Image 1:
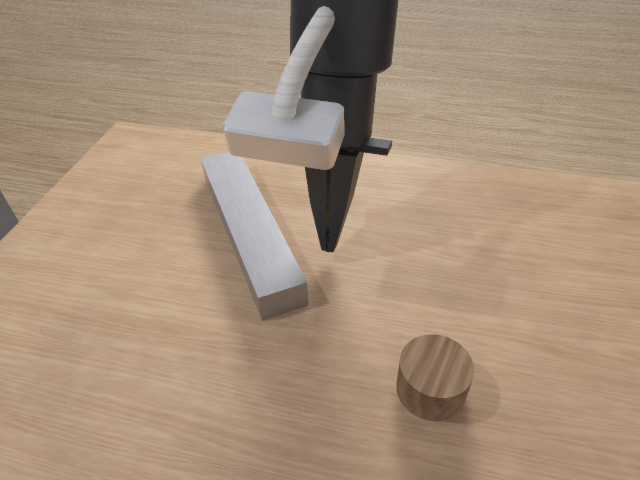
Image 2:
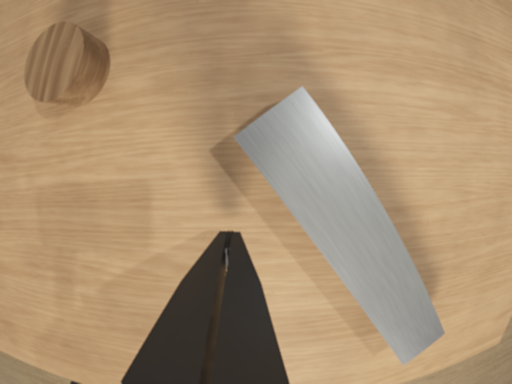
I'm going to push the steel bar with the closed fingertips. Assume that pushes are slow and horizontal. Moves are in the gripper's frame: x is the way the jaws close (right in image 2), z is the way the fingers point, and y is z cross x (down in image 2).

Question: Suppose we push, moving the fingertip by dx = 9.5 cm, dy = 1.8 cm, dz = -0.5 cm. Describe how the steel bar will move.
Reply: It slides along with almost no turn.
